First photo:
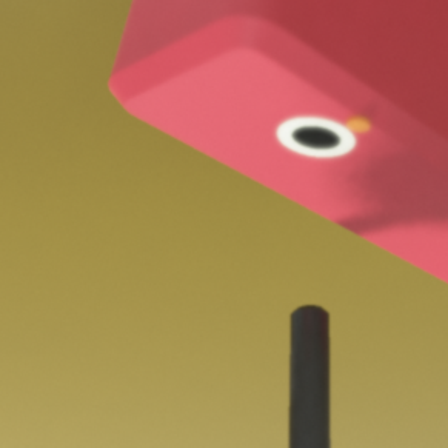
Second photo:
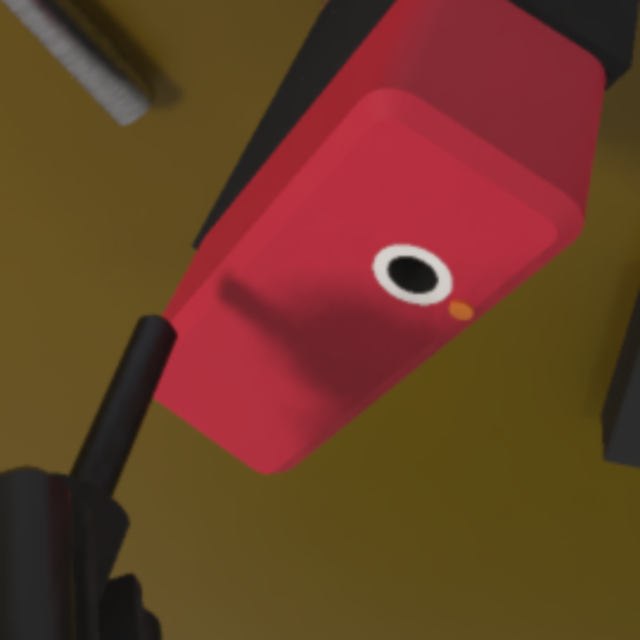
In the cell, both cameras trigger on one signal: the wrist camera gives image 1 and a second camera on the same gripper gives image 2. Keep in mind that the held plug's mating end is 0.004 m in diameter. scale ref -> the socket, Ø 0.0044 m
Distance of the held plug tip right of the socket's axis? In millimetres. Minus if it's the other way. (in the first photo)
+2

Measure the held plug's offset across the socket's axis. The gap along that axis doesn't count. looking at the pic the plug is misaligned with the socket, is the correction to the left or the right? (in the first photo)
to the left

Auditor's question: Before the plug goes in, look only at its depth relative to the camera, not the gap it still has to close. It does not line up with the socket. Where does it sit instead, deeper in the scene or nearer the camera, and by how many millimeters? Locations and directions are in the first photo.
Deeper in the scene, 22 mm

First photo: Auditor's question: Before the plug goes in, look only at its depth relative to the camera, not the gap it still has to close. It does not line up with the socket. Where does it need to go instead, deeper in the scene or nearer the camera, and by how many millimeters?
Nearer the camera, 22 mm

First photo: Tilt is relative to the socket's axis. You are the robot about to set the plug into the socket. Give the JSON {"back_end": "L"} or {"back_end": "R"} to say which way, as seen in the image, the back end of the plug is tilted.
{"back_end": "R"}

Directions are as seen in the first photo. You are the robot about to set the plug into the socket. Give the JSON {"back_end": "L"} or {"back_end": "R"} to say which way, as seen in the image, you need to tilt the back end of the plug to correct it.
{"back_end": "L"}

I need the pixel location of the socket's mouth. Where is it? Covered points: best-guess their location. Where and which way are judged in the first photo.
[316, 137]

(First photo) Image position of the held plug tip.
[310, 309]

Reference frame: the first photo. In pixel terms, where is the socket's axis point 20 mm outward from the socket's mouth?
[282, 367]

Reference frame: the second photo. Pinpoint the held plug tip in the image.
[159, 324]

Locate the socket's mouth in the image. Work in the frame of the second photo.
[412, 274]

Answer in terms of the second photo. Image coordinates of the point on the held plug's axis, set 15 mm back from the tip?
[97, 470]

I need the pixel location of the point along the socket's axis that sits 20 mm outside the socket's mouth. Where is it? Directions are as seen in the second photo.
[353, 461]

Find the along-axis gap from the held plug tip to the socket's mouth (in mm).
8 mm

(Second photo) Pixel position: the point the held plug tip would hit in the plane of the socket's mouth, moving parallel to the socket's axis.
[191, 266]

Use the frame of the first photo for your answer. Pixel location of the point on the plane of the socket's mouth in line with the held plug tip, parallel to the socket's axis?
[319, 237]

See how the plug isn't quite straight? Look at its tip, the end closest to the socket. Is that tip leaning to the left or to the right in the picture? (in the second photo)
Left

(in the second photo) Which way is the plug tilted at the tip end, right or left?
Left
